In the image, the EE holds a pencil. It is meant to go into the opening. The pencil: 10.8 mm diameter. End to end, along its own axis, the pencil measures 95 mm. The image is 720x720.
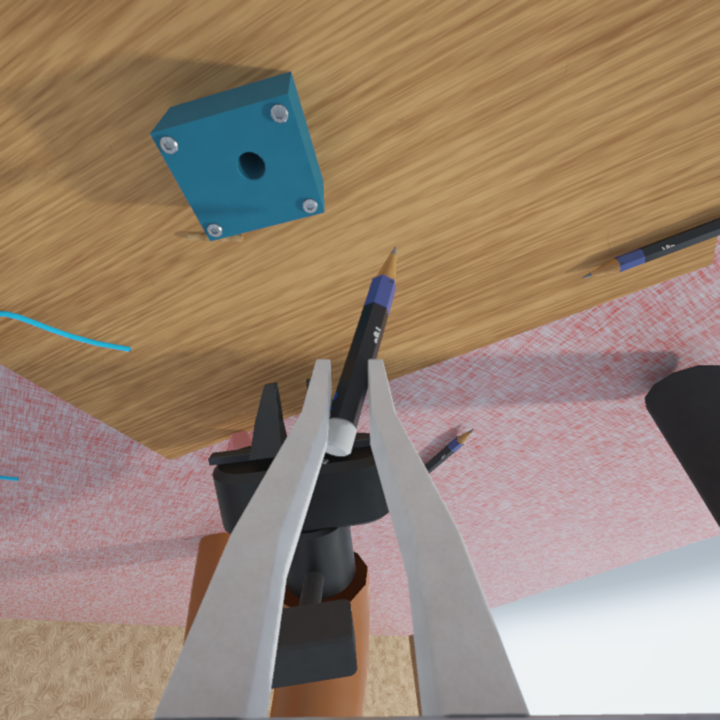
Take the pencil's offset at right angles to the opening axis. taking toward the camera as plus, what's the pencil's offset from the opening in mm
-22.6 mm
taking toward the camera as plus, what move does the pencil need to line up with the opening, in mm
+22.6 mm
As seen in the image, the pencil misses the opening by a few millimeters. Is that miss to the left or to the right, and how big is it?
To the right, 61.4 mm
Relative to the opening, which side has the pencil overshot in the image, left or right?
Right
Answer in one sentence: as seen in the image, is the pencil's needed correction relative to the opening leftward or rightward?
Its needed correction is leftward.
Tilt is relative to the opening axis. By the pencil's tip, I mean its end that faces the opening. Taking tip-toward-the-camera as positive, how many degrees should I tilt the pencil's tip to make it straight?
-12.7 degrees
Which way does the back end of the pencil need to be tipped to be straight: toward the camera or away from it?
The back end needs to be tipped toward the camera.
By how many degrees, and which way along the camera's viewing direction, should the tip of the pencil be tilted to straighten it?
12.7° away from the camera
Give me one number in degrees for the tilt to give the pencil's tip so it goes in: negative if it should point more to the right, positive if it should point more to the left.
+18.5°
